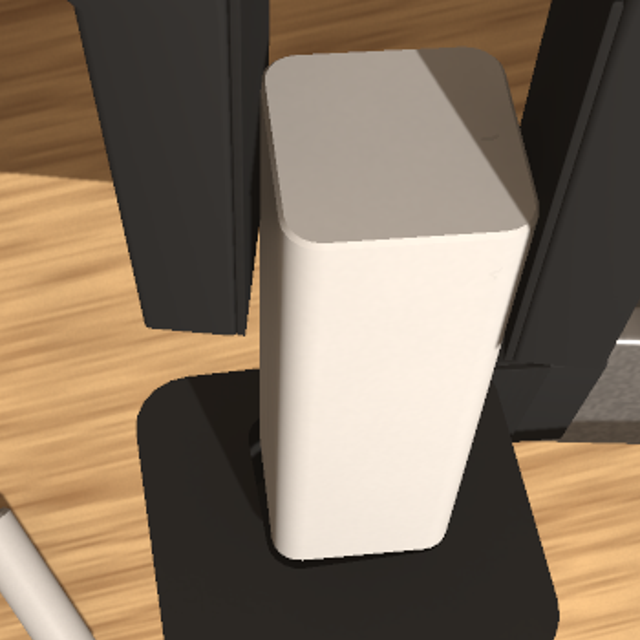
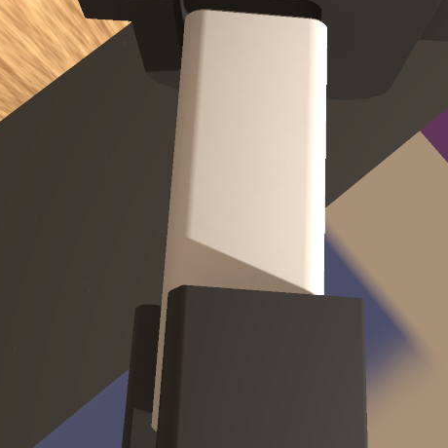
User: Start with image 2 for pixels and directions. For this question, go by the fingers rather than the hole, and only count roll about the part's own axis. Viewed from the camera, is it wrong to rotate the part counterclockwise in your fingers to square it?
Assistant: Yes
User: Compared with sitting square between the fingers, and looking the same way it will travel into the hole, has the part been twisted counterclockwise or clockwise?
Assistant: counterclockwise
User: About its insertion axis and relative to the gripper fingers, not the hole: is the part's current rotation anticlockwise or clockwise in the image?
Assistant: anticlockwise
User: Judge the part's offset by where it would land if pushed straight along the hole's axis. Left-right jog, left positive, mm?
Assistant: 1 mm
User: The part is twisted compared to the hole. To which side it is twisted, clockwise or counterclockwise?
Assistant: Clockwise
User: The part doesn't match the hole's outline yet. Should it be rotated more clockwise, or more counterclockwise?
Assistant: It should be rotated more counterclockwise.
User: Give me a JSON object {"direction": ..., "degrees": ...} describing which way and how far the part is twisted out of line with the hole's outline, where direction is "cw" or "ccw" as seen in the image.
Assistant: {"direction": "cw", "degrees": 3}
